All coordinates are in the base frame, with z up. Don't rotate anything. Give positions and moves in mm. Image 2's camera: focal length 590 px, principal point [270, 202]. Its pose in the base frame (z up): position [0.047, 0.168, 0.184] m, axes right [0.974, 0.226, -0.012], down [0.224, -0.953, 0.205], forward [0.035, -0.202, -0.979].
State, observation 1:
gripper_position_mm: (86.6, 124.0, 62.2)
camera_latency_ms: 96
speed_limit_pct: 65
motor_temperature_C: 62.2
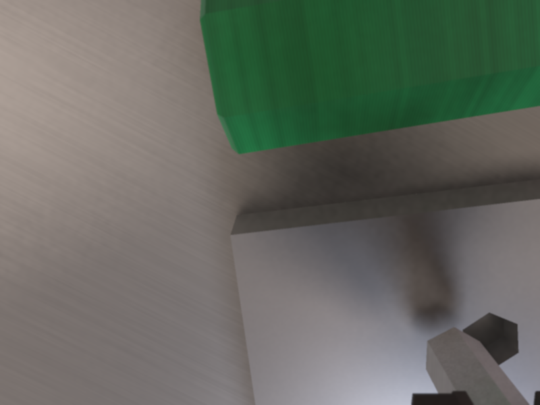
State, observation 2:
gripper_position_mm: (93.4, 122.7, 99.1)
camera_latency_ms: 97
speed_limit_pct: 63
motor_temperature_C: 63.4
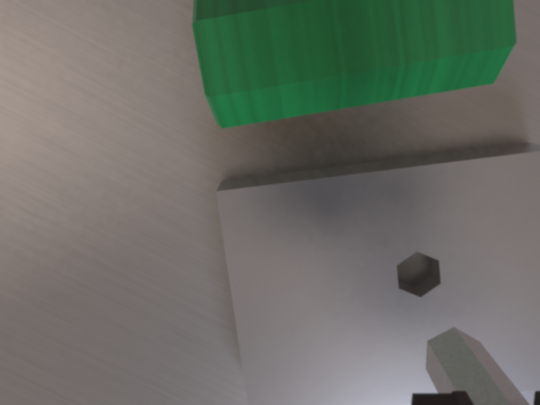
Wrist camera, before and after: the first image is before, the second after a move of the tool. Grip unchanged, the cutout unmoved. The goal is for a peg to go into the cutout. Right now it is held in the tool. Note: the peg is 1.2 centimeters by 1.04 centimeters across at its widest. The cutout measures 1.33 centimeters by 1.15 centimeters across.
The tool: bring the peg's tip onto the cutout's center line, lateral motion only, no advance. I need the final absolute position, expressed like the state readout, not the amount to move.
(96.2, 125.5, 99.1)
